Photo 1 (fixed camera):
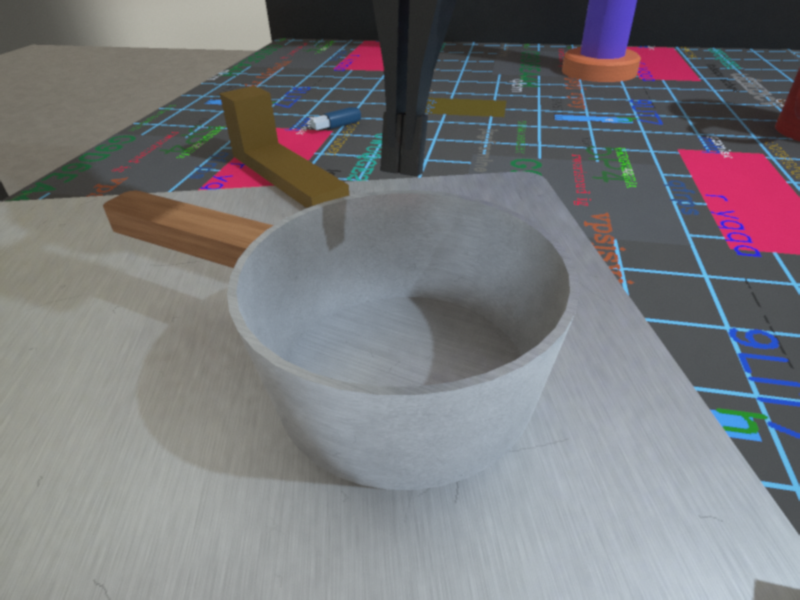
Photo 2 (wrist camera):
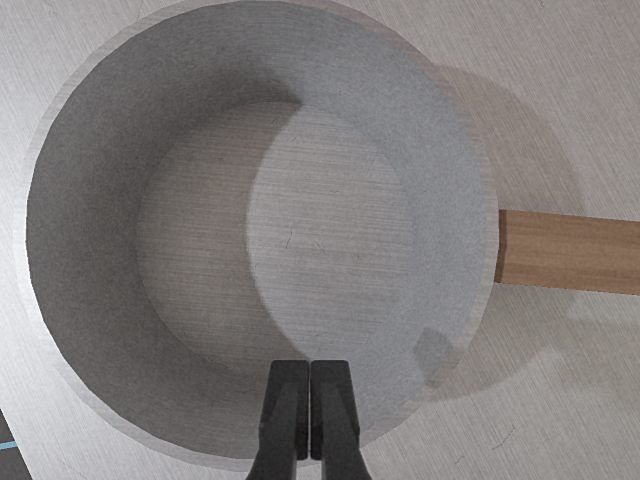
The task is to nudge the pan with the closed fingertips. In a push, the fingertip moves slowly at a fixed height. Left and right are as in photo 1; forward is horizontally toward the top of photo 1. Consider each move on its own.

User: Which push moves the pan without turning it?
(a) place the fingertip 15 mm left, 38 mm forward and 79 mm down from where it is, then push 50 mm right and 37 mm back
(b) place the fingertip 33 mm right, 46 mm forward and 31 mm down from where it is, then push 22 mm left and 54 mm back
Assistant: (b)
